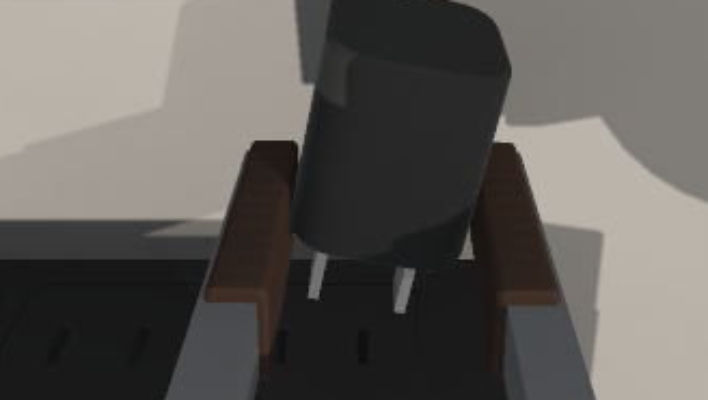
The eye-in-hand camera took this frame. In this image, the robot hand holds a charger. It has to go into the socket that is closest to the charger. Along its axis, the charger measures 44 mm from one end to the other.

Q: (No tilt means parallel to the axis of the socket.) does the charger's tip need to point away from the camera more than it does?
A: yes

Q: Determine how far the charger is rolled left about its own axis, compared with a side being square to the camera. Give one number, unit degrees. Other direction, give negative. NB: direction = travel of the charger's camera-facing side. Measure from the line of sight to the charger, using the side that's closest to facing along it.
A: -8

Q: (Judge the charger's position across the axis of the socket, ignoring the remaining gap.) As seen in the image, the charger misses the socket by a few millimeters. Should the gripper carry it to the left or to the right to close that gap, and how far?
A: To the left, 5.7 mm

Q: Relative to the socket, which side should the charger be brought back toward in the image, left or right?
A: Left

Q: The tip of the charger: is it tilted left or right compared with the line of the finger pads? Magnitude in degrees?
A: Left, 11°

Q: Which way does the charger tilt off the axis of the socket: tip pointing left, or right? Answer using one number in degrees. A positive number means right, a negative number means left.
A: -13

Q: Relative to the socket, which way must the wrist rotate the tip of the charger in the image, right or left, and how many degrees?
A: Right, 13 degrees

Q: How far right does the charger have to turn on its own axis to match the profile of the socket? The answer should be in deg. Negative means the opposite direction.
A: 0
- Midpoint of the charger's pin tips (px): (356, 291)
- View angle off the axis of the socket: 40°
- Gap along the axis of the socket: 11.3 mm
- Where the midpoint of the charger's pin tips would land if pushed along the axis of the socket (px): (358, 346)
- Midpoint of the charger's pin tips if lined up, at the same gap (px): (317, 289)
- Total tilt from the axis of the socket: 13°
